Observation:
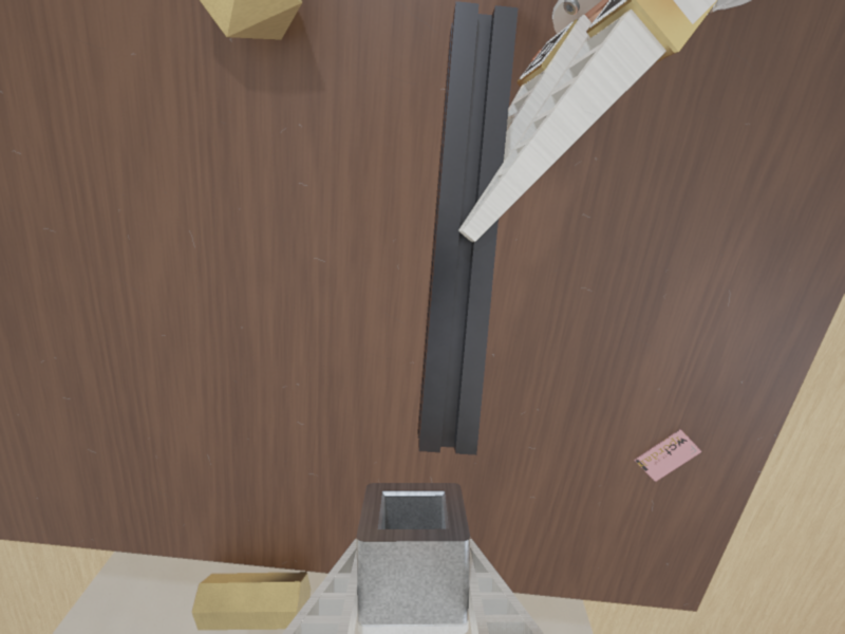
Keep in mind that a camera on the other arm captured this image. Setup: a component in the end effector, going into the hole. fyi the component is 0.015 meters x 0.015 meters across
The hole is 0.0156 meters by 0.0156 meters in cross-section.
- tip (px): (445, 442)
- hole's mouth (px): (413, 509)
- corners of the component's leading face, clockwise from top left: (417, 431), (468, 435), (476, 455), (418, 451)
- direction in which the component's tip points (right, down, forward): [-0.08, 0.99, 0.08]
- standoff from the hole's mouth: 13.4 mm
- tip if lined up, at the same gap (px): (413, 459)
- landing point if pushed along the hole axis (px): (444, 488)
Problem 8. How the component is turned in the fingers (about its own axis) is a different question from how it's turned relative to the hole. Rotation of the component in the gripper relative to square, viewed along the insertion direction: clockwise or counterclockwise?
Clockwise
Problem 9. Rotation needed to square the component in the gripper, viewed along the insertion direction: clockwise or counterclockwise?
Counterclockwise
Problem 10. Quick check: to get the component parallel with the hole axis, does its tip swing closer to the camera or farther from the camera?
farther
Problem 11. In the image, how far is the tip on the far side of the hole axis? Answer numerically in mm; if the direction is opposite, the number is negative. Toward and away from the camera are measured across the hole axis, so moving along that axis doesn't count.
10.3
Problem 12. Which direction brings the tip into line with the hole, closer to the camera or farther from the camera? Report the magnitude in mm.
closer, 10.3 mm
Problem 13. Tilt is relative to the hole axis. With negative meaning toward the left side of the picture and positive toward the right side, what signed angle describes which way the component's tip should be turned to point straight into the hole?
+4°
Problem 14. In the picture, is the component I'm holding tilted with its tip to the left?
Yes
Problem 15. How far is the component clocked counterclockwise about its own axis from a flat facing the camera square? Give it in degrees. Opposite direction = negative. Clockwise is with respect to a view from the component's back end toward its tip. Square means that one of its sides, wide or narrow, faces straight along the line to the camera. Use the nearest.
7
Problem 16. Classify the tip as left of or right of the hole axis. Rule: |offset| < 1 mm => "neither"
right
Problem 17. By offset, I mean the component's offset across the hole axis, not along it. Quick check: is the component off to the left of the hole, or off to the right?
It's off to the right.
